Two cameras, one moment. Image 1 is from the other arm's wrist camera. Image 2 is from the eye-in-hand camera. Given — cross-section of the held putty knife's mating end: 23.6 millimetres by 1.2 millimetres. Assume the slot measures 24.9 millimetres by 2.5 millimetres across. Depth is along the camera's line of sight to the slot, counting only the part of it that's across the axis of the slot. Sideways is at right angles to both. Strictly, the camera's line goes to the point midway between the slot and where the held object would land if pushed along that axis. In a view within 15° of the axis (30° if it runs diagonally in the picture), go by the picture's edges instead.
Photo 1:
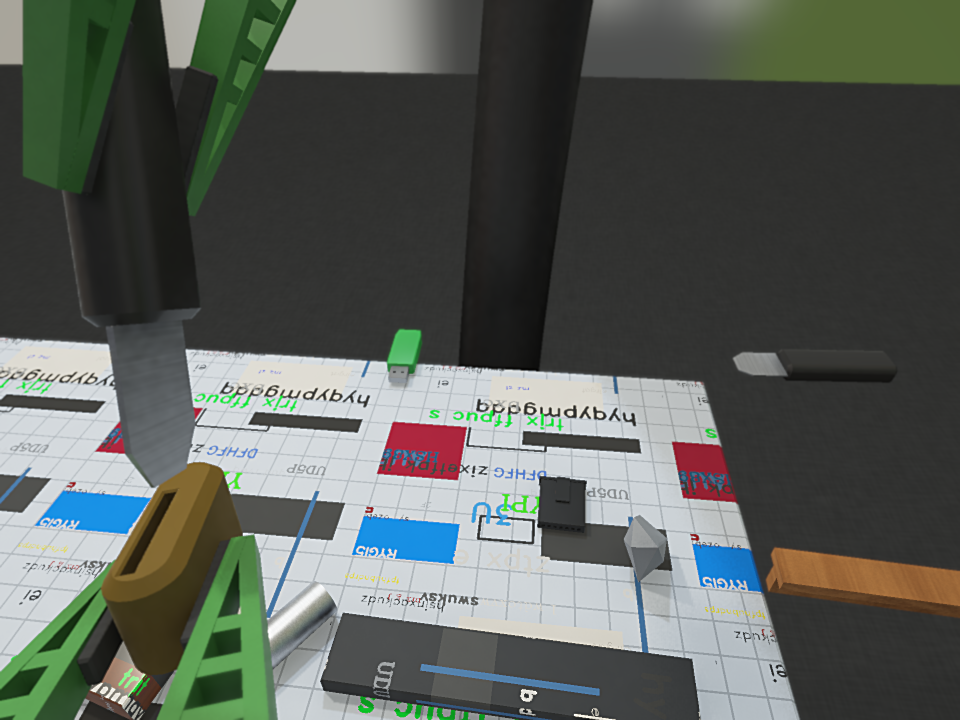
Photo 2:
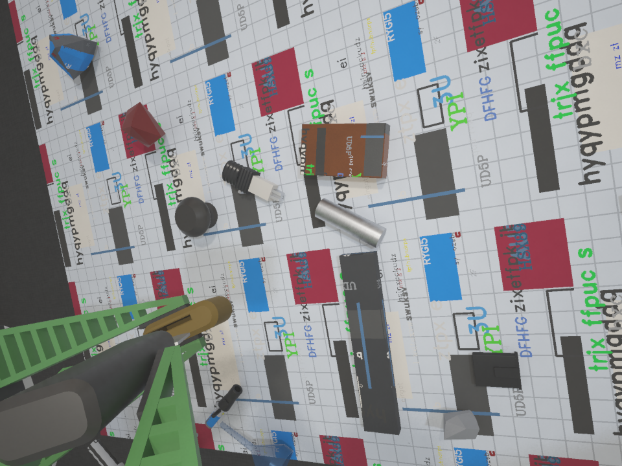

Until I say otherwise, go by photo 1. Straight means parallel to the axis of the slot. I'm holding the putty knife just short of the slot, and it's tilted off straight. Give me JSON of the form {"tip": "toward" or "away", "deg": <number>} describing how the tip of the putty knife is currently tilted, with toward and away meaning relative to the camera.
{"tip": "toward", "deg": 13}

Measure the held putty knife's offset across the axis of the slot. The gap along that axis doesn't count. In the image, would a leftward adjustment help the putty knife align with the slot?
Yes

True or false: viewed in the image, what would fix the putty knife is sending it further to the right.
False

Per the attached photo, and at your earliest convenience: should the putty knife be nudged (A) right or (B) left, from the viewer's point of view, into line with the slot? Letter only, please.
B

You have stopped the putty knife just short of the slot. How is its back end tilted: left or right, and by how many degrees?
Right, 10°
